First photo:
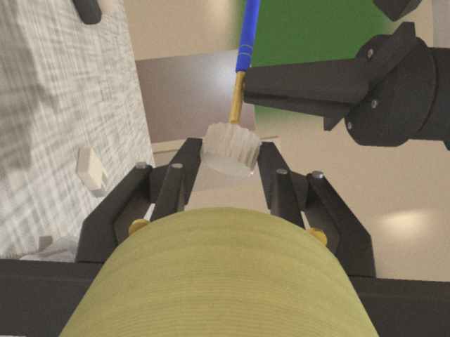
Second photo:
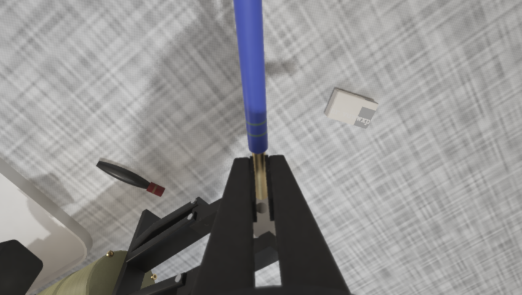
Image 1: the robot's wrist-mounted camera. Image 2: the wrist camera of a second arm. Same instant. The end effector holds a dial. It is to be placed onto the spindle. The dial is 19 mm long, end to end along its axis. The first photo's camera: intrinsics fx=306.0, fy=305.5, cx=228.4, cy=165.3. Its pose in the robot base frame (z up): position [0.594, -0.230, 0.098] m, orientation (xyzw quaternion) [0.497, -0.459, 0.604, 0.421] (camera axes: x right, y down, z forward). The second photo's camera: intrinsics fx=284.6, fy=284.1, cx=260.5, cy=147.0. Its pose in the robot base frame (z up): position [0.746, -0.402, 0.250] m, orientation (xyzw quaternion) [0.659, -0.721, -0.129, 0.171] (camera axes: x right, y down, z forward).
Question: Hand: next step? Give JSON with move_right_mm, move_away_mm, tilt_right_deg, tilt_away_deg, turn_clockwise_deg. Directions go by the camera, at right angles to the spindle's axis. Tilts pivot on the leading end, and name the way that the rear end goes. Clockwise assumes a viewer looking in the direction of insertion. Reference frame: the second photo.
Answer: {"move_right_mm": 0.6, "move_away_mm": 1.8, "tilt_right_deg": 5, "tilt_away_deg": -9, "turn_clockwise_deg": 0}
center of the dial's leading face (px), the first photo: [234, 136]
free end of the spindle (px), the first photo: [234, 124]
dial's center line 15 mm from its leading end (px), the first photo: [227, 159]
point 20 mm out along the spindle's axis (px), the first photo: [229, 155]
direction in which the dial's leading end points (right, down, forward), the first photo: [0.30, -0.90, 0.31]
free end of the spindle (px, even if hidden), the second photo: [261, 195]
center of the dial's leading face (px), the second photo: [261, 207]
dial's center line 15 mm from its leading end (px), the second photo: [260, 219]
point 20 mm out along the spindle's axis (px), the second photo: [263, 217]
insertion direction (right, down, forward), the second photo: [-0.05, -0.74, -0.67]
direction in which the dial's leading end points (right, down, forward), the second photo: [0.05, -0.63, -0.78]
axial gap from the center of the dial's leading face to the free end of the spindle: 8.3 mm
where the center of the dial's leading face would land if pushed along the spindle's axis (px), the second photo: [260, 198]
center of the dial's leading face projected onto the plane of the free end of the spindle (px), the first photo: [236, 124]
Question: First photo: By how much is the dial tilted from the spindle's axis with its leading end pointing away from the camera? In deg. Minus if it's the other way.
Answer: 5
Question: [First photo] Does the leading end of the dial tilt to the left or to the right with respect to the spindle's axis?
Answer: right
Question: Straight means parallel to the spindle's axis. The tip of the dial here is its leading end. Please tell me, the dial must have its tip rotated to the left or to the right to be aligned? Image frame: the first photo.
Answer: To the left.
